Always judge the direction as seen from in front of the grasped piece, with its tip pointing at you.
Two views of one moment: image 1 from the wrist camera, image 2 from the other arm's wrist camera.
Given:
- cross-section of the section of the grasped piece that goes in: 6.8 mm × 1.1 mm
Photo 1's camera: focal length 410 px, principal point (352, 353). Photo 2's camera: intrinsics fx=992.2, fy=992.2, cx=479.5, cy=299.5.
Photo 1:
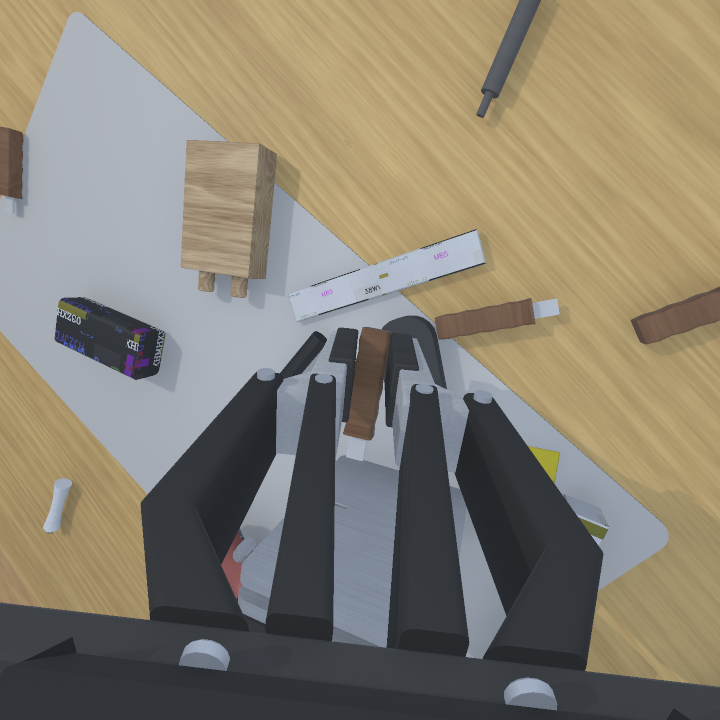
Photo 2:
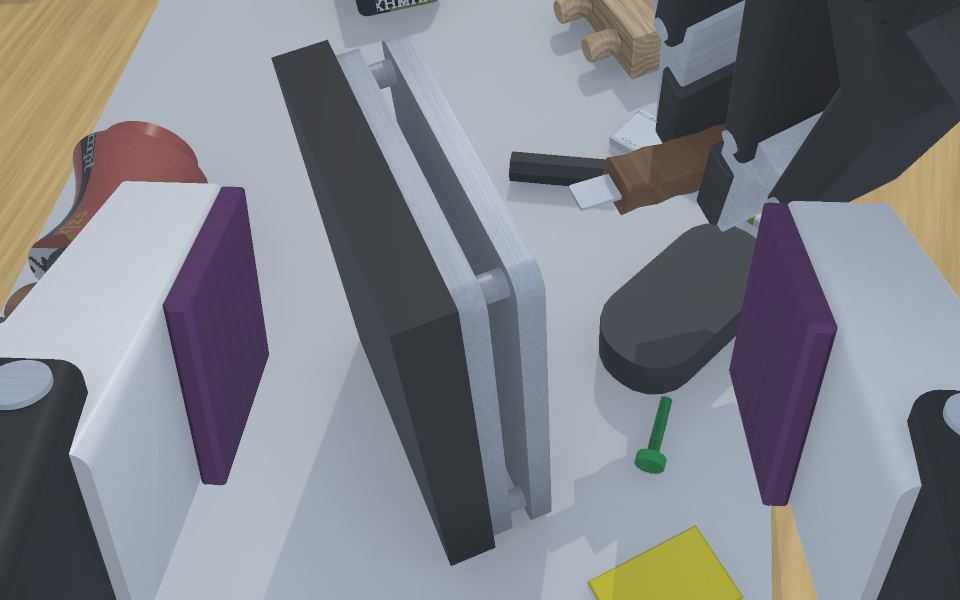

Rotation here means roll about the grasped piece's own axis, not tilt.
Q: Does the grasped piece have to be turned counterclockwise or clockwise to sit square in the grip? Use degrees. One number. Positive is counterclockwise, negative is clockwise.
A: -12
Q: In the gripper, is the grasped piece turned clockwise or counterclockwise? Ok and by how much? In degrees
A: Counterclockwise, 12°
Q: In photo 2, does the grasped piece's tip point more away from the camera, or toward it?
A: Toward
